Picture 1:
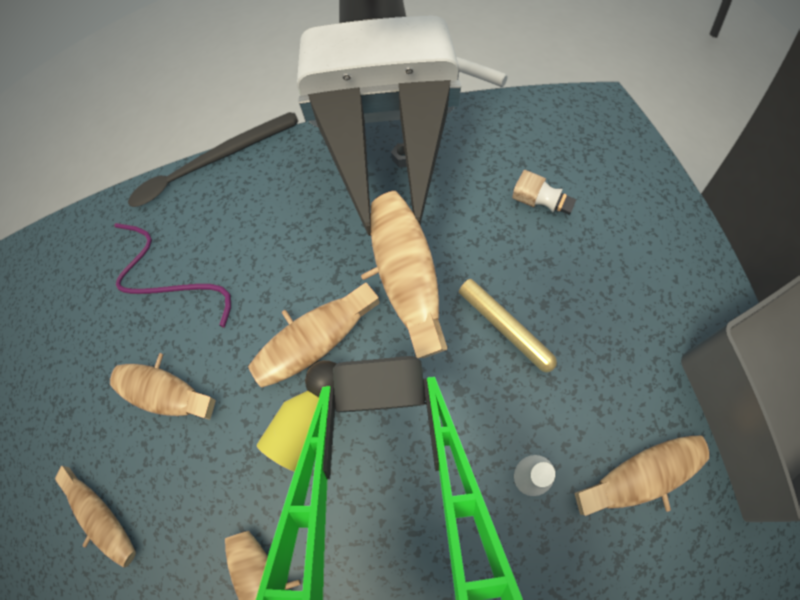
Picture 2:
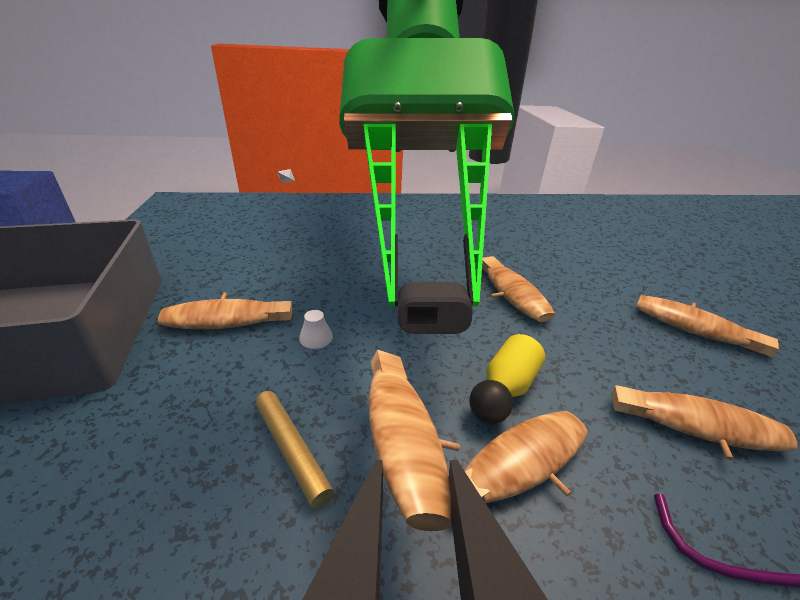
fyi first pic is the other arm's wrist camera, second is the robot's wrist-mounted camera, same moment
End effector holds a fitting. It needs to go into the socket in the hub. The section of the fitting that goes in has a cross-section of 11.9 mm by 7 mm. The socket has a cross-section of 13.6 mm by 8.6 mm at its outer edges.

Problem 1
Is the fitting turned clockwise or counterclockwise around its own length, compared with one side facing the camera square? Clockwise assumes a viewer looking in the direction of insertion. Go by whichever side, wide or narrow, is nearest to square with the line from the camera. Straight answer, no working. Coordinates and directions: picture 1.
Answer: clockwise
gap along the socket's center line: 4.3 mm

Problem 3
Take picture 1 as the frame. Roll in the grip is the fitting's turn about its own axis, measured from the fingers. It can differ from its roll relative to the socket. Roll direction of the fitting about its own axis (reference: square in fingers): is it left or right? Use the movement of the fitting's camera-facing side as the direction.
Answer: left
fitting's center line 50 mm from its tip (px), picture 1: (400, 251)
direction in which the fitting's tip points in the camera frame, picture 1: [0.27, 0.92, -0.30]

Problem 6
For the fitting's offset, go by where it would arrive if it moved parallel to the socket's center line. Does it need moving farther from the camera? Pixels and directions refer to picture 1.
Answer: No.

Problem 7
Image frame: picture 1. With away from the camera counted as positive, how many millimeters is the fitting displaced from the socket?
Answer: 20.3 mm
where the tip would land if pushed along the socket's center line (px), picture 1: (433, 363)

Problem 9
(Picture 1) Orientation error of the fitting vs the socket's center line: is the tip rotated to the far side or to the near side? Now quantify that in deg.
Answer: 0°
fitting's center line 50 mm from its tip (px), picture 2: (407, 441)

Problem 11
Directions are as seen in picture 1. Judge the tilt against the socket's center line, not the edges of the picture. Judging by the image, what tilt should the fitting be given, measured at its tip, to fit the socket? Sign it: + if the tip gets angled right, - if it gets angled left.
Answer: -11°

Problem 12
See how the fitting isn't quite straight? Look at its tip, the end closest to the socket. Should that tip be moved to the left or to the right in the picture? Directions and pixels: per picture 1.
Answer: Left

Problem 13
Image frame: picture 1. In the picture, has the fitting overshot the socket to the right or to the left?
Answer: It has overshot to the right.

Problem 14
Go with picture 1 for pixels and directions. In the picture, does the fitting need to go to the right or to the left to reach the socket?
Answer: It needs to go to the left.
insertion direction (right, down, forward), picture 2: [0.00, -0.44, 0.90]

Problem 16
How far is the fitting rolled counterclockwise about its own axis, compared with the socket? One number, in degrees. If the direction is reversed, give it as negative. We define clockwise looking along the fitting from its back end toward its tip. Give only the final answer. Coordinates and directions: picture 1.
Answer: -27
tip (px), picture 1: (432, 353)
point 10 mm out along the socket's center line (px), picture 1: (389, 334)
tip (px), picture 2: (385, 358)
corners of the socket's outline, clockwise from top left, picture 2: (407, 307), (438, 307), (437, 324), (407, 324)
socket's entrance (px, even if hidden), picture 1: (392, 360)
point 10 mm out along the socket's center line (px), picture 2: (423, 327)
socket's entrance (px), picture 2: (422, 316)
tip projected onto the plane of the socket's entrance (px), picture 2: (385, 353)
